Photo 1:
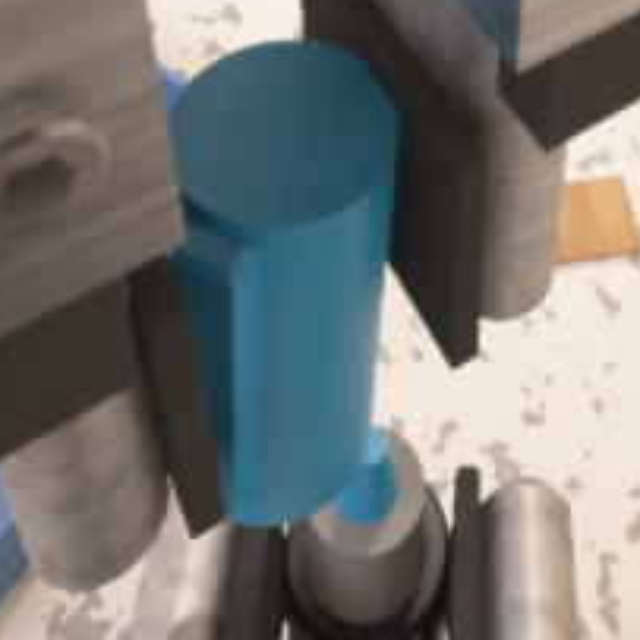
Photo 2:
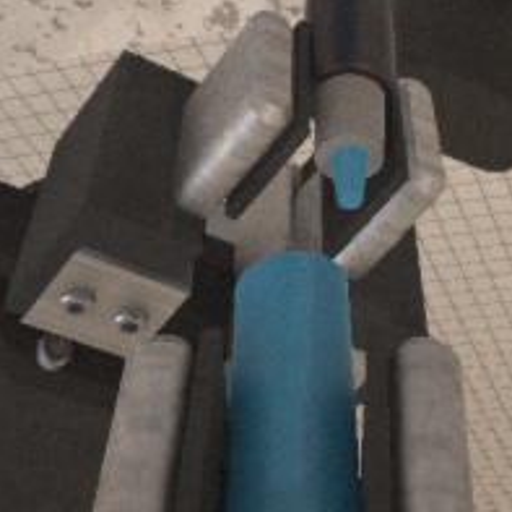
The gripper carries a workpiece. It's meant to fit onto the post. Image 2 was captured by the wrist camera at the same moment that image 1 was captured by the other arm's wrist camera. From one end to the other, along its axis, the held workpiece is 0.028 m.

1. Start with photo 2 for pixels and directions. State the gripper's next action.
Swing the workpiece's back end 3 deg left, pivoting on its leading end. Move the workpiece 7 mm right. Then slide it straight on.
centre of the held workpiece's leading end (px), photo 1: (276, 420)
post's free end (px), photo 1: (366, 445)
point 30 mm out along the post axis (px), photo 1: (364, 185)
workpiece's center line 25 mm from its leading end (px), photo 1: (283, 166)
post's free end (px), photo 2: (349, 201)
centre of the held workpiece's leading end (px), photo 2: (292, 284)
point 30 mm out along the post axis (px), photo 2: (352, 491)
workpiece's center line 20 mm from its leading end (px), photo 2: (294, 496)
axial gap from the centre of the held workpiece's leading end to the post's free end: 10 mm
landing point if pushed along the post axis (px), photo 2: (296, 201)
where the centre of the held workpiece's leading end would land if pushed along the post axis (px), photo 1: (283, 498)

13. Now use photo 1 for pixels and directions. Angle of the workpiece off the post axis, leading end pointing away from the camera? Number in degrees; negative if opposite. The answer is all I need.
-1
